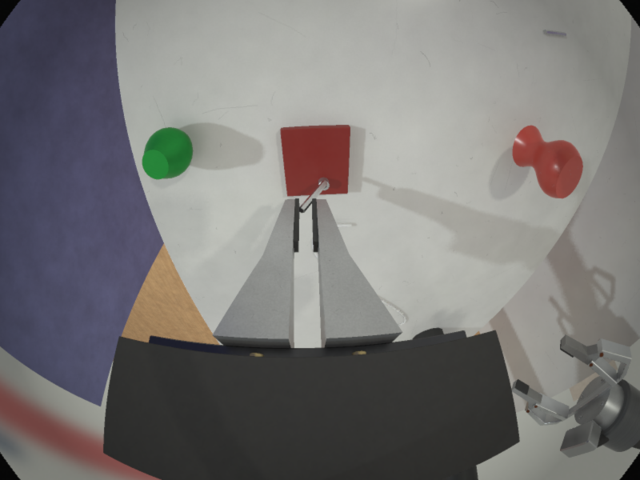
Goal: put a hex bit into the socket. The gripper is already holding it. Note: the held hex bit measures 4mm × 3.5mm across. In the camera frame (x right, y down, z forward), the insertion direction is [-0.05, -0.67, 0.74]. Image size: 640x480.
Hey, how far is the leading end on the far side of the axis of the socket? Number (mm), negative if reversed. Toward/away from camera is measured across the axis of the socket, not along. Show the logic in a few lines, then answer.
Leading end at (324, 182), socket at (324, 185)
Gap along the axis ≈ 5.5 mm
Pushed straight in, it lands at (324, 178)
Its miss has a component of 7.0 px to the near side
Scale that way ≈ 1.29 px/mm
Offset = 7.0 / 1.29 = 5.4 mm
So: -5.4
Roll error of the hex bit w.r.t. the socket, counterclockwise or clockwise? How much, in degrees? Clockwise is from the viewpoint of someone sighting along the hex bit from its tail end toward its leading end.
Unclear from this view: probably between 20° clockwise and 26° counterclockwise. A closer look or another angle would help.
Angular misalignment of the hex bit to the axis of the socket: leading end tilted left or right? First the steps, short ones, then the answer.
Leading end at (324, 182)
30 mm back along its center line: (303, 207)
If it were straight, that would be at (328, 208)
The difference has a component of 24.6 px left
At about 1.81 px/mm, that's 24.6 / 1.81 = 13.6 mm
Its tail end leans asin(13.6 / 30) = 27° that way, so its leading end points right
So: right
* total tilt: 27°
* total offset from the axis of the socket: 5.5 mm
